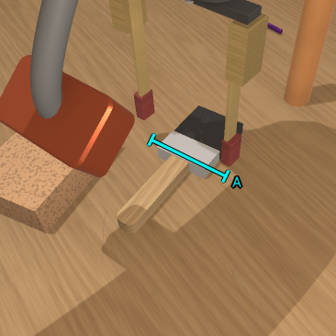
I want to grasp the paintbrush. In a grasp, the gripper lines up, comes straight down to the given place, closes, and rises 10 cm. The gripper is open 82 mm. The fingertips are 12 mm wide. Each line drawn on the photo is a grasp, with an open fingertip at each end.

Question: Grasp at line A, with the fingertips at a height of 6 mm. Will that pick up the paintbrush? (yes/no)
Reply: yes
